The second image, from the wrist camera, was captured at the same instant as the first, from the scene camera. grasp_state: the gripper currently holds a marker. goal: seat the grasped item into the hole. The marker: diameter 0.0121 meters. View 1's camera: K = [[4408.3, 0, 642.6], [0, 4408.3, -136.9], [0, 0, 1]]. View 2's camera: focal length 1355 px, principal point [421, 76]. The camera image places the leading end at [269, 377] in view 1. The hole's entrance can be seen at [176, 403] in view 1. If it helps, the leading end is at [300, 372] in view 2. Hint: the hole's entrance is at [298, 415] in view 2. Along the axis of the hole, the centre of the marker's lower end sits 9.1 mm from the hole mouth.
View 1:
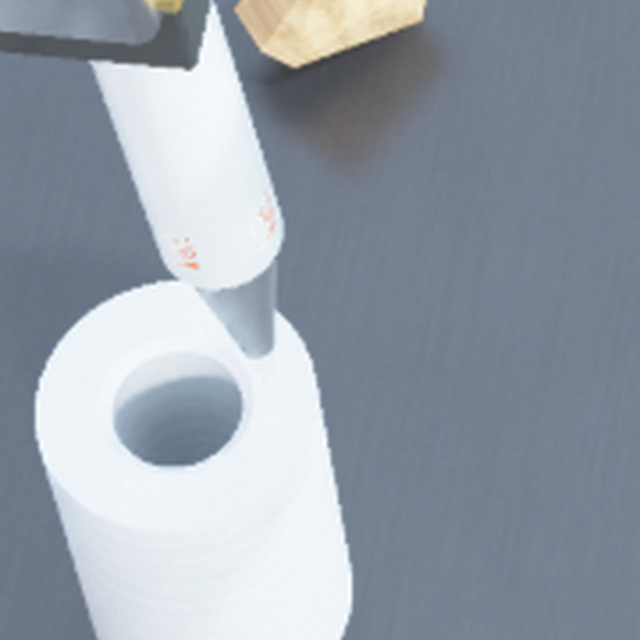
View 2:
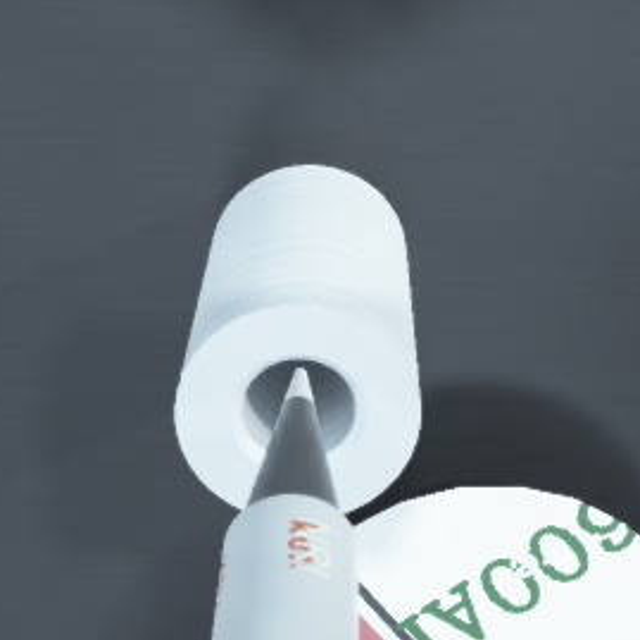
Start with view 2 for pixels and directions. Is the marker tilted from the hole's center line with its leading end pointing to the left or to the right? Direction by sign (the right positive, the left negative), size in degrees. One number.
0

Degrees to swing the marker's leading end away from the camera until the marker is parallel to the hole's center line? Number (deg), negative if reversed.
4

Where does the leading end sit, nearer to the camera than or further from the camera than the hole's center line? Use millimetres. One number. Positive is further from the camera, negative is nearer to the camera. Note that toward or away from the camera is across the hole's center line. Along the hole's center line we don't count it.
-10.9

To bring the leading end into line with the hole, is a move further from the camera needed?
yes
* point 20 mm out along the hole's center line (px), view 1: [153, 308]
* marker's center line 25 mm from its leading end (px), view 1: [227, 252]
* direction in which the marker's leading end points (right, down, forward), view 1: [0.09, 0.58, 0.81]
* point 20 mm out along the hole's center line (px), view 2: [291, 517]
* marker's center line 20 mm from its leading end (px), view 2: [294, 489]
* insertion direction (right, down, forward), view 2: [-0.05, -0.29, 0.95]
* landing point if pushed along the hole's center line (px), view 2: [303, 333]
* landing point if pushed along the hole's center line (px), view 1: [277, 419]
